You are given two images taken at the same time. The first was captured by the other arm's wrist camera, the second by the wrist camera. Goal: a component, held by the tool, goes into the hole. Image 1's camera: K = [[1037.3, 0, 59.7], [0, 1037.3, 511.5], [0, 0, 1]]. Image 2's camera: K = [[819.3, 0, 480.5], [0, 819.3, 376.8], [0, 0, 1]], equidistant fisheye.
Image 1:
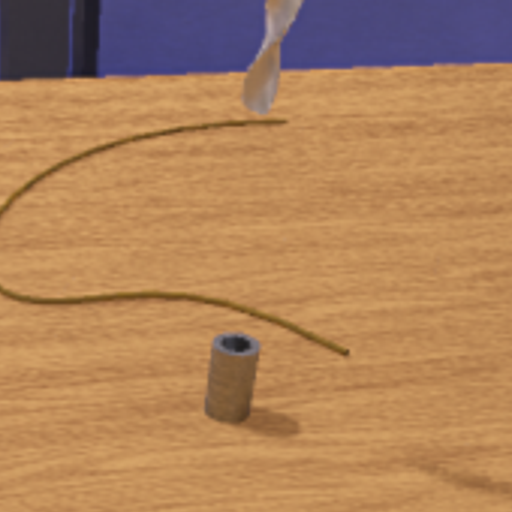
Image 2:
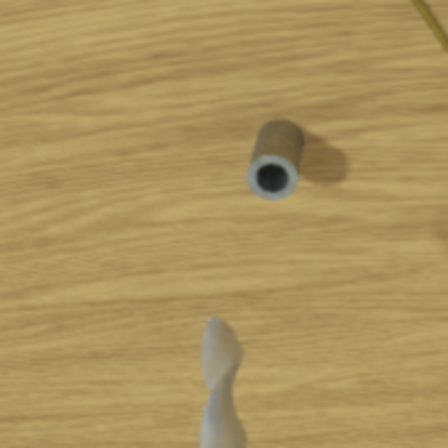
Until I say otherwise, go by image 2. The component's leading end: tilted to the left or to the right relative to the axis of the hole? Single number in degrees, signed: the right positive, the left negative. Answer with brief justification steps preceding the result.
Leading end at (222, 330)
30 mm back along its center line: (223, 434)
If it were straight, that would be at (203, 430)
The difference has a component of 20.6 px to the right
At about 5.16 px/mm, that's 20.6 / 5.16 = 4.0 mm
Its tail end leans asin(4.0 / 30) = 8° that way, so its leading end points to the left
Answer: -8
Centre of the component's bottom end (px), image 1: (254, 108)
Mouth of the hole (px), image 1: (236, 344)
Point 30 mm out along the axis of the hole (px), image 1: (249, 254)
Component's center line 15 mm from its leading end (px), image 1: (269, 50)
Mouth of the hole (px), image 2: (272, 178)
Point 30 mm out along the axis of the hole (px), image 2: (260, 234)
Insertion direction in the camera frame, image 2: [-0.11, -0.68, 0.73]
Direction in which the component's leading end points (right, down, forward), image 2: [-0.23, -0.70, 0.67]
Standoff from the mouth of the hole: 71.3 mm
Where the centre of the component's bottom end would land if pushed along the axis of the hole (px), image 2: (258, 172)
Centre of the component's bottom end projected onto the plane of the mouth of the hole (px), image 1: (222, 341)
